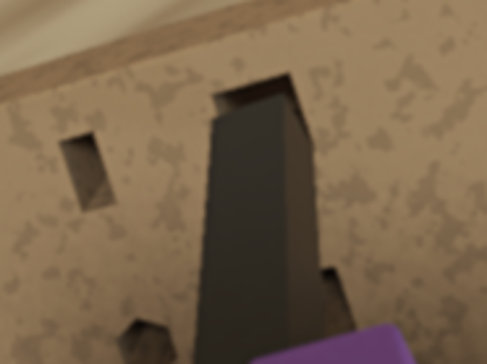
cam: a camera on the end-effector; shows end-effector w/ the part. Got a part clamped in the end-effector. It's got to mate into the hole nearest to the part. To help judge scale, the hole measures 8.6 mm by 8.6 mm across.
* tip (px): x=262, y=135
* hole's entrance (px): x=263, y=122
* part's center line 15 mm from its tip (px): x=262, y=248
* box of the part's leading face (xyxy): [211, 93, 314, 176]
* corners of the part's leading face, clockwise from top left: x=211, y=117, x=283, y=93, x=314, y=153, x=243, y=176
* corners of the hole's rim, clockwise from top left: x=210, y=94, x=289, y=71, x=316, y=151, x=237, y=173
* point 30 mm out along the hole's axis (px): x=223, y=246
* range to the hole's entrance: 11.5 cm
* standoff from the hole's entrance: 5.8 mm
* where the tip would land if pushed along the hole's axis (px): x=268, y=117

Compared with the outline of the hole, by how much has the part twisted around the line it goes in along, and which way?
Anticlockwise, 4°.

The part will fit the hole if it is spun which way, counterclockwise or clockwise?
clockwise

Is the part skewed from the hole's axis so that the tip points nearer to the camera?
yes

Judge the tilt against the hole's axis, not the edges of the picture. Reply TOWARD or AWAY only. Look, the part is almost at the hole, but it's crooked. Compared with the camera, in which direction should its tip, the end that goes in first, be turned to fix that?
AWAY

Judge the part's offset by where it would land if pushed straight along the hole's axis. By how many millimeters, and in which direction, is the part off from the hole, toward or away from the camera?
0.7 mm toward the camera
